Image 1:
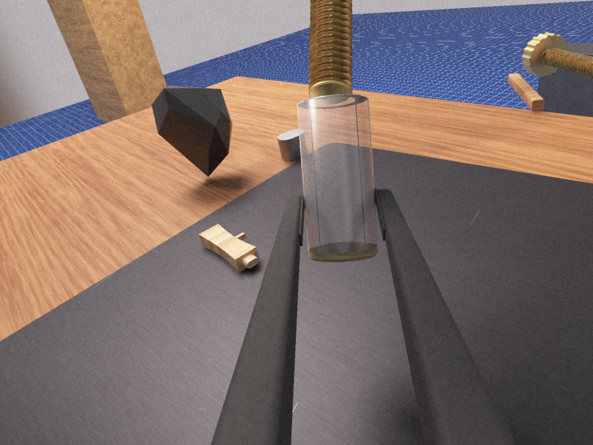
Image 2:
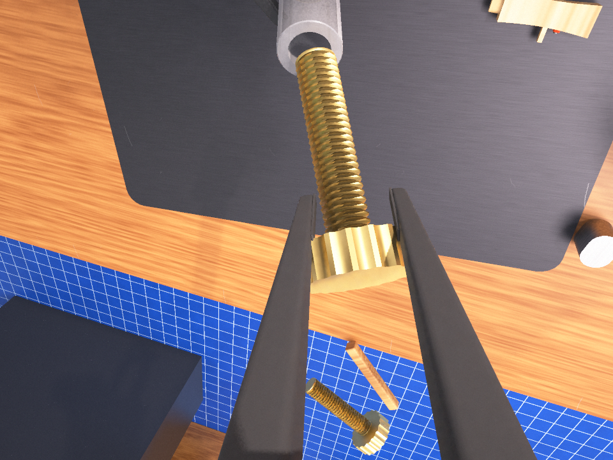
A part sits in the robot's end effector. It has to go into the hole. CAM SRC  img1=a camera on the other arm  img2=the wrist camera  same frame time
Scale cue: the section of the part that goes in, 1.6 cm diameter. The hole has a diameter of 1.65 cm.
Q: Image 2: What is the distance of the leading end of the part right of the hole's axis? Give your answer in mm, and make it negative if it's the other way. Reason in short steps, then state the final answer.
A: Tip at [315, 60], hole at [309, 51]
Gap along the axis ≈ 3.3 mm
Pushed straight in, it lands at [315, 54]
Its miss has a component of 5.6 px right
Scale that way ≈ 2.64 px/mm
Offset = 5.6 / 2.64 = 2.1 mm
=> 2.1
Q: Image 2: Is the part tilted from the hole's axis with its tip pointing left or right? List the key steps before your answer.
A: Tip at [315, 60]
50 mm back along its center line: [339, 182]
If it were straight, that would be at [316, 162]
The difference has a component of 23.1 px right
At about 3.03 px/mm, that's 23.1 / 3.03 = 7.6 mm
Its back end leans asin(7.6 / 50) = 9° that way, so its tip points left
=> Left
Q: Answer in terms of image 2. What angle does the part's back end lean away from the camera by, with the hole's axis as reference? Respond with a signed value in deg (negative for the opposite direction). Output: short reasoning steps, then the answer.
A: If it were straight, the part would be seen about 37° from end-on
It's seen about 53° from end-on
Its back end leans 53 - 37 = 16° away from the camera, so its tip points towards the camera
=> 16
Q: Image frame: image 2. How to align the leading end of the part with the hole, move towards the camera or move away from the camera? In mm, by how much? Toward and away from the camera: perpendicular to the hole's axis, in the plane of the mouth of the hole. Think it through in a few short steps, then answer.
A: Image 2: tip at [315, 60], hole at [309, 51]
Image 1: tip at [330, 94], hole at [332, 102]
Let g be the gap along the axis, d the offset away from image 2's camera, and s the offset to the right in image 2
s ≈ 2.1 mm
In image 2 it looks 3.1 mm out along the axis: 0.59 g + 0.81 d - 0.01 s = 3.1
In image 1 it looks 2.7 mm out along the axis: 0.98 g - 0.14 d - 0.13 s = 2.7
Solving: g = 3.2 mm, d = 1.5 mm
=> 1.5 mm towards
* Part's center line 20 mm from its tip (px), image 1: [330, 44]
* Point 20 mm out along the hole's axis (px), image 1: [328, 43]
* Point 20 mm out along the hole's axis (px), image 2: [309, 87]
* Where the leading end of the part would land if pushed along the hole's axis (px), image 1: [330, 103]
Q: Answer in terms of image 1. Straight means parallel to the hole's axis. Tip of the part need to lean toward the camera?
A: No
